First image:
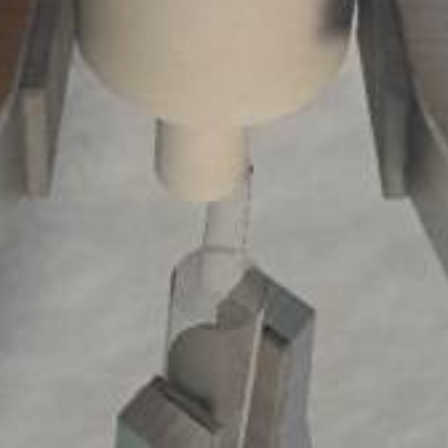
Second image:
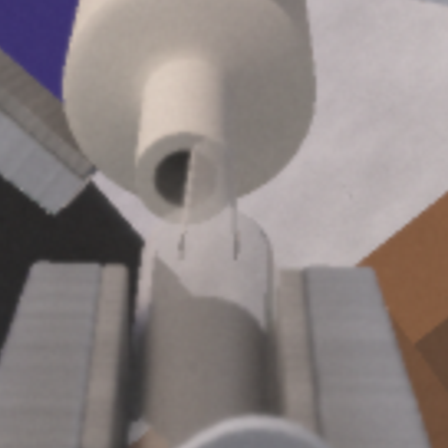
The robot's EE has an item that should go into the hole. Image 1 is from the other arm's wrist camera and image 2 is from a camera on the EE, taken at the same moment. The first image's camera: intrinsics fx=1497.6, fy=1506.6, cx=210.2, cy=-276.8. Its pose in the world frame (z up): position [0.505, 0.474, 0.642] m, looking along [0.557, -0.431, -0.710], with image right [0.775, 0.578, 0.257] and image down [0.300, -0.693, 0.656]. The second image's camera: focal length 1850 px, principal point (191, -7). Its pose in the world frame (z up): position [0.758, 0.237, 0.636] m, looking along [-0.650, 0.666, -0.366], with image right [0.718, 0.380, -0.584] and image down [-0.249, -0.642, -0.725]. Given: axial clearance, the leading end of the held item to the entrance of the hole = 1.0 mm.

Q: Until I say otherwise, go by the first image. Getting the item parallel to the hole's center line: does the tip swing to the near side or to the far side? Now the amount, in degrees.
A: 0 deg
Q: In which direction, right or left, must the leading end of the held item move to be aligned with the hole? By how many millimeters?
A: 4.2 mm left
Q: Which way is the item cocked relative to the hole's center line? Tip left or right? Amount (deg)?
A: 1 deg right
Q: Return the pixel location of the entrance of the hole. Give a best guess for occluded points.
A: (199, 164)
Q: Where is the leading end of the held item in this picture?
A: (233, 167)
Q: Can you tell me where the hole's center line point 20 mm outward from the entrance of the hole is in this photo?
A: (191, 265)
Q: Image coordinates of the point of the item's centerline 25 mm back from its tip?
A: (218, 292)
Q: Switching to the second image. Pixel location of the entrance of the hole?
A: (185, 179)
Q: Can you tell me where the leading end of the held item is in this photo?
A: (212, 157)
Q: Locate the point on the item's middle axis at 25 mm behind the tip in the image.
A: (207, 268)
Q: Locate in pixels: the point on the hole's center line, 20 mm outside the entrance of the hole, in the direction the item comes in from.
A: (181, 264)
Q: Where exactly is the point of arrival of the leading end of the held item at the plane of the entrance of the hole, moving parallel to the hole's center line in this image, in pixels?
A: (212, 154)
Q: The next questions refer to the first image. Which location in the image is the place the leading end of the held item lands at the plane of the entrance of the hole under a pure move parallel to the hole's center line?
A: (234, 162)
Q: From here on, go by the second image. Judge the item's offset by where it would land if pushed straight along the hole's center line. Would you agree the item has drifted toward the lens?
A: Yes
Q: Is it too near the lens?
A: Yes
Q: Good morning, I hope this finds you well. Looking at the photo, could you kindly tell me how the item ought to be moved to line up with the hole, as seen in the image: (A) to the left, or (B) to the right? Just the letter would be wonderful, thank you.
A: A
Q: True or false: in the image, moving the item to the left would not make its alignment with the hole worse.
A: True
